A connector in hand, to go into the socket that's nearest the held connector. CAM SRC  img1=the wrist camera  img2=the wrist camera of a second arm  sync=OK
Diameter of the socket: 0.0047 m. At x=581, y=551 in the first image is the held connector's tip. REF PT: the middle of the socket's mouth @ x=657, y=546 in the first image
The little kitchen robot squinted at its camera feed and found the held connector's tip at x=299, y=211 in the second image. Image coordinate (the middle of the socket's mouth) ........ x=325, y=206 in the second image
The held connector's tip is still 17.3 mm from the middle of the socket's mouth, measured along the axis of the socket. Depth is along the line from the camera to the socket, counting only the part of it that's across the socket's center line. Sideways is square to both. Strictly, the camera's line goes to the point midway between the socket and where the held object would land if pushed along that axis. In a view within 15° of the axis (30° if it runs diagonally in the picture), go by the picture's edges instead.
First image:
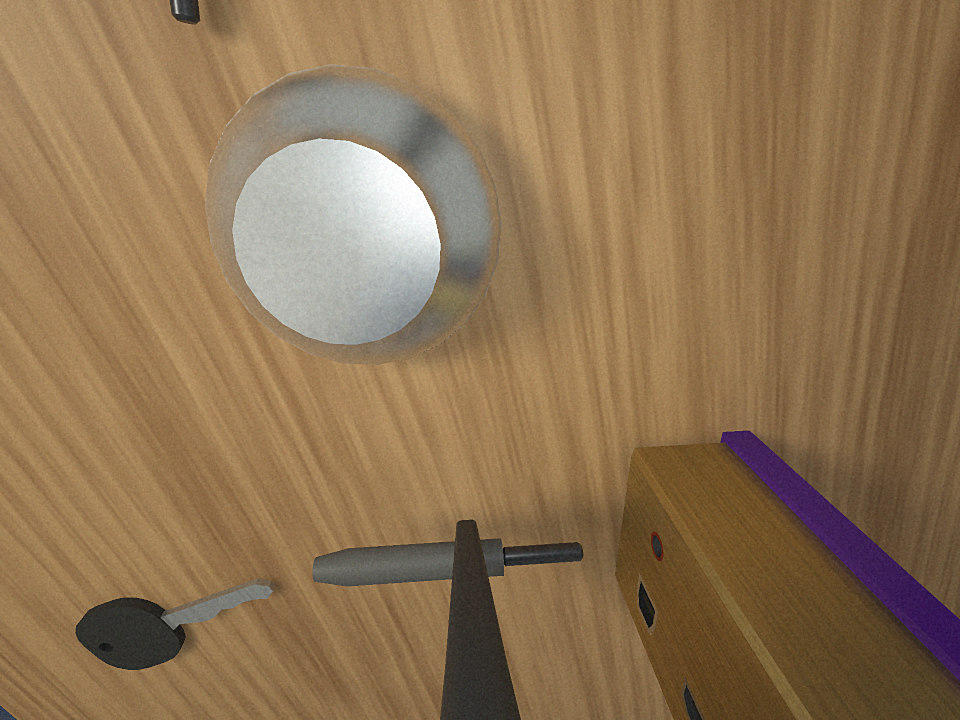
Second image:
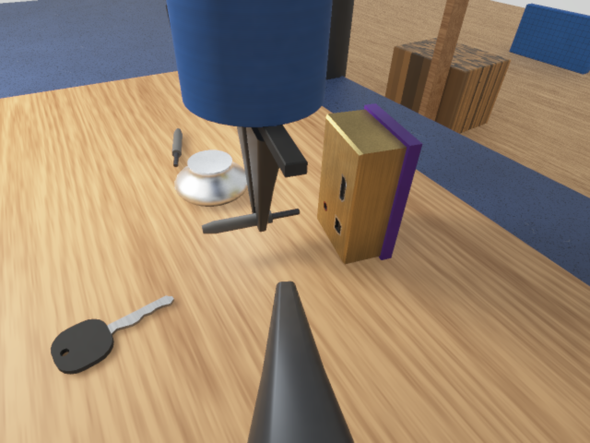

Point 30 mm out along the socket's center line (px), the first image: x=525, y=555
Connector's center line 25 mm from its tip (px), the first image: x=471, y=558
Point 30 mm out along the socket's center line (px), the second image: x=279, y=214
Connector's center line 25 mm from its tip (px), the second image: x=259, y=218
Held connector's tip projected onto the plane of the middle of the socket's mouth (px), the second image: x=325, y=206
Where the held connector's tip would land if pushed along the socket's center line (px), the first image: x=656, y=546

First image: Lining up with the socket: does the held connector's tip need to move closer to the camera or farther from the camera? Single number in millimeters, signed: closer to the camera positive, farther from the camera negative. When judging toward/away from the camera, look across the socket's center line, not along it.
0.1
